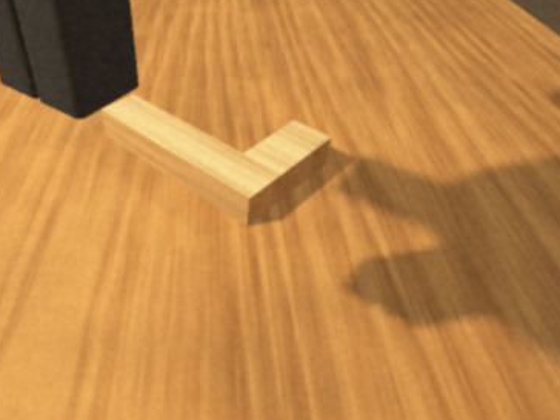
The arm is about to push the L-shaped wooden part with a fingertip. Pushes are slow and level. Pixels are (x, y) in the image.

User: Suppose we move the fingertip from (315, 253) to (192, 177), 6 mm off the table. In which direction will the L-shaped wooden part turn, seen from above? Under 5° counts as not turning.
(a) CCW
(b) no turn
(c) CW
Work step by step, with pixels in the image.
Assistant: In the image, it goes mostly left.
The center of mass is at (211, 154).
The push's line passes below the center of mass.
Pushing left, below the center of mass, turns it clockwise.
Answer: c
